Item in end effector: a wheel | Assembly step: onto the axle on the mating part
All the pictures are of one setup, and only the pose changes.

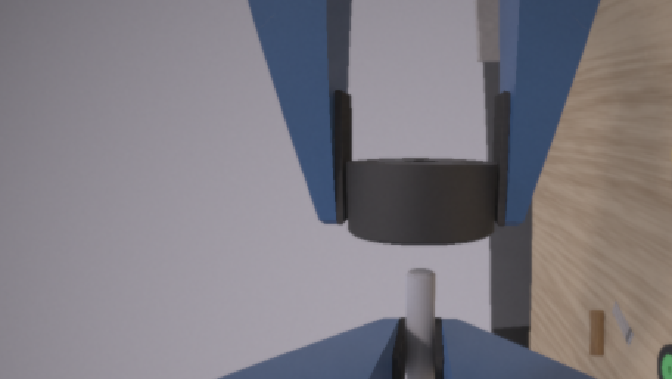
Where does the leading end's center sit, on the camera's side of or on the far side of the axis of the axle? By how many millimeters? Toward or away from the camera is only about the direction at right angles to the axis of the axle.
Camera's side, 3 mm

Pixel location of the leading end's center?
(421, 230)

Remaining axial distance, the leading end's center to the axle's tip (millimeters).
11 mm

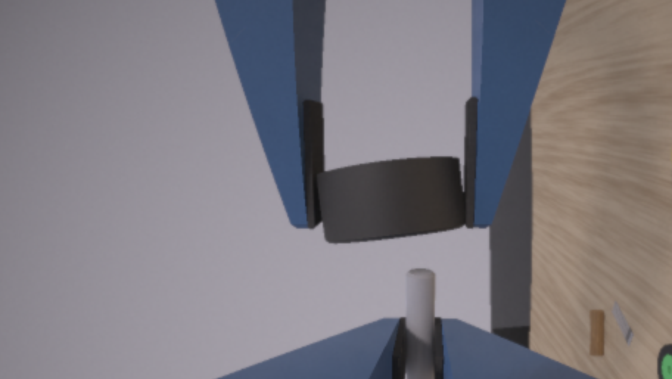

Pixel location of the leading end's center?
(395, 233)

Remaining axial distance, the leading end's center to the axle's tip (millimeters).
10 mm

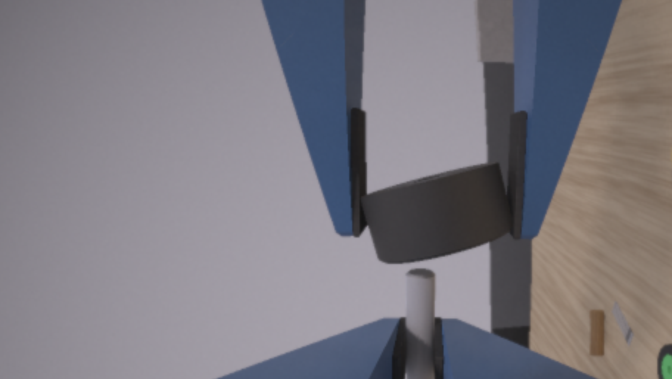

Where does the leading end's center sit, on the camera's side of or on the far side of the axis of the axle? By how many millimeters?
Far side, 1 mm

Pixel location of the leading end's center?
(445, 242)

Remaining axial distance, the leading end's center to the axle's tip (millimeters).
7 mm

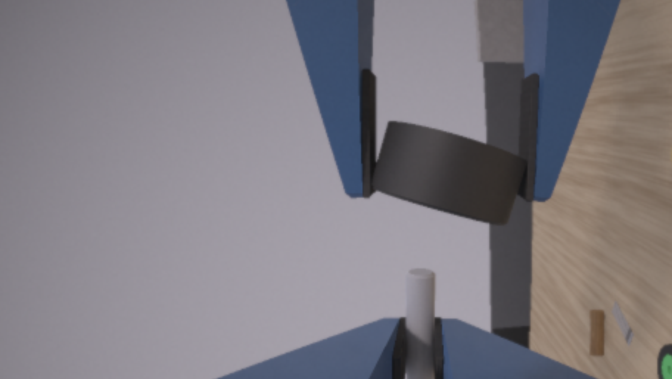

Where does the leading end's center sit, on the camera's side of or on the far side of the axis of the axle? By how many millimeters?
Far side, 2 mm

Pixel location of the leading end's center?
(438, 205)

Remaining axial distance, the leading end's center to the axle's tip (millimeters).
16 mm

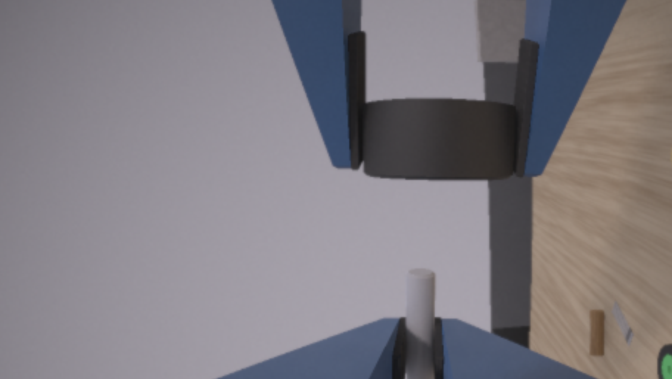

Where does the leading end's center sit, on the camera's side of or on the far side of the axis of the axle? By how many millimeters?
Camera's side, 2 mm

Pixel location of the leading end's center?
(438, 174)

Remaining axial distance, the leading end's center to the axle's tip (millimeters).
24 mm

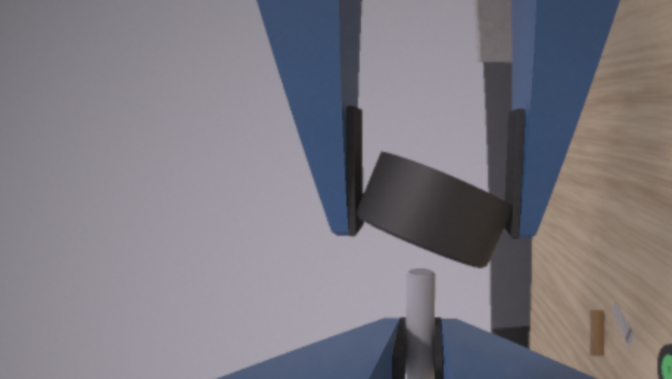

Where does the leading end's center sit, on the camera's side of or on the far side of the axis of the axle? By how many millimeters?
0 mm

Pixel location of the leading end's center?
(420, 240)

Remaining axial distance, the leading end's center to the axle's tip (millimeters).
8 mm

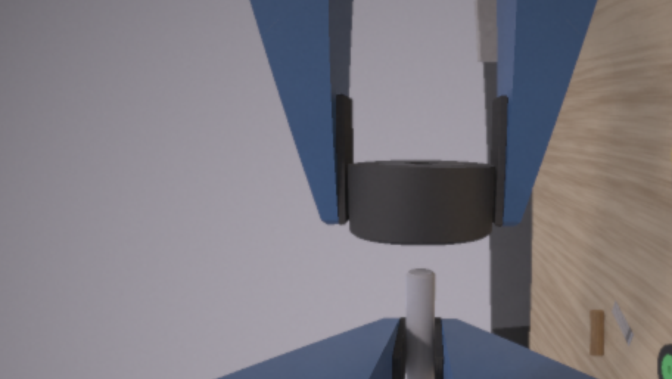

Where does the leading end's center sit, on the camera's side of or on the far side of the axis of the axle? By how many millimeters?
0 mm

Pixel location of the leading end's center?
(420, 230)

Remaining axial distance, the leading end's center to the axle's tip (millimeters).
10 mm

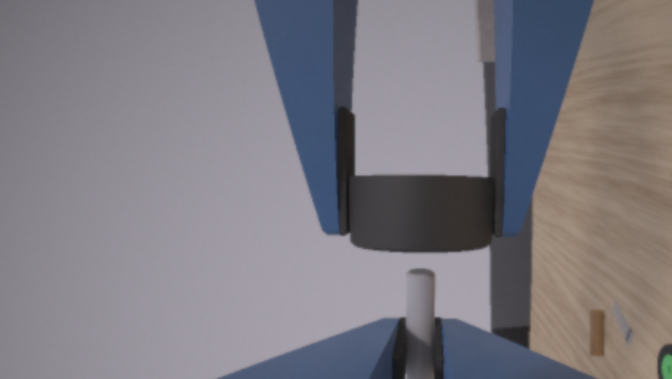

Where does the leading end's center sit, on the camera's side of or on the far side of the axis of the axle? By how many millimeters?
0 mm

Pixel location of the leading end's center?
(420, 243)

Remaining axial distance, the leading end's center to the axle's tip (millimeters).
7 mm
